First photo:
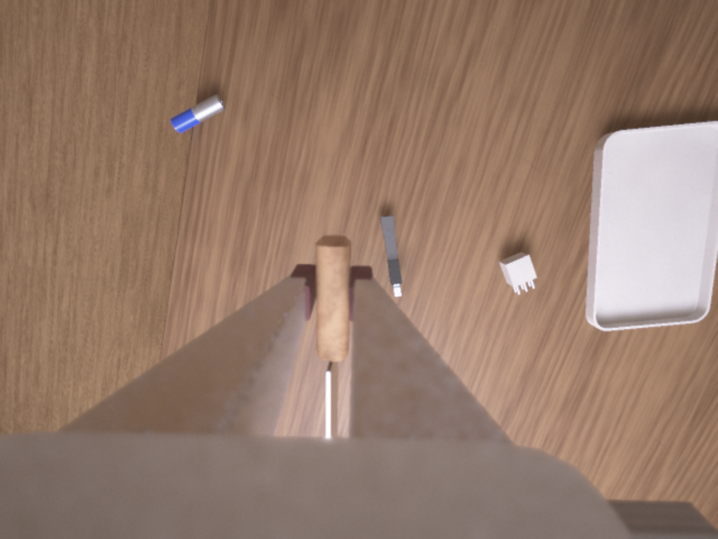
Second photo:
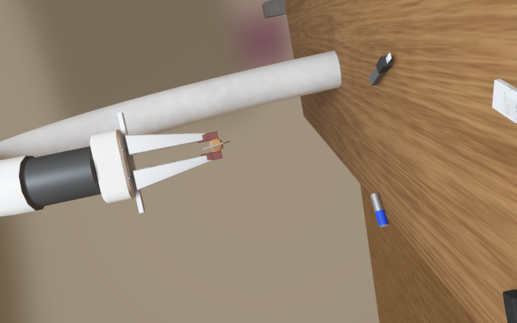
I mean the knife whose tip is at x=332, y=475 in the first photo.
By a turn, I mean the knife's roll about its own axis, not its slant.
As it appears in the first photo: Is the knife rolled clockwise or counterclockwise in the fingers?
Clockwise
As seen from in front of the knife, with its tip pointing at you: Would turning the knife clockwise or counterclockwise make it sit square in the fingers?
Clockwise
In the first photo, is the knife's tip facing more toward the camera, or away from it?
Away
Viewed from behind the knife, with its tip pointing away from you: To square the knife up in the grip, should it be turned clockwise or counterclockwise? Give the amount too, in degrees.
Counterclockwise, 5°
